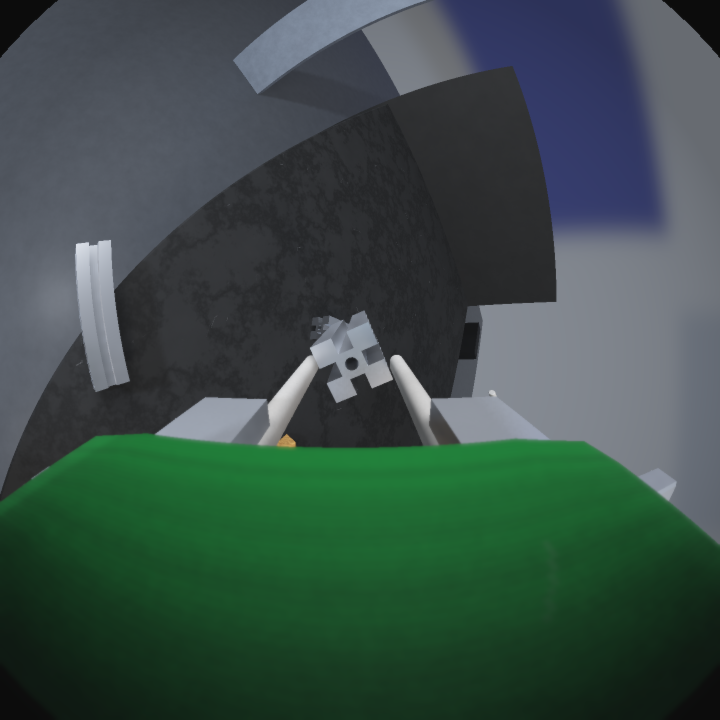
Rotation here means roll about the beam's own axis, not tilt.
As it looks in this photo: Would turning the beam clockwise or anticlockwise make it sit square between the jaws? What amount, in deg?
clockwise, 23.5 deg
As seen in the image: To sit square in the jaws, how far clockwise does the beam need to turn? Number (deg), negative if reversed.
+23.5
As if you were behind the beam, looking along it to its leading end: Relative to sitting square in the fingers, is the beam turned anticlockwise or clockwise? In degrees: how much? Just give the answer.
anticlockwise, 23.5 deg
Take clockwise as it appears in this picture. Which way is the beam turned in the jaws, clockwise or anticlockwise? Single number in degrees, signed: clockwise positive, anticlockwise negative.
-23.5
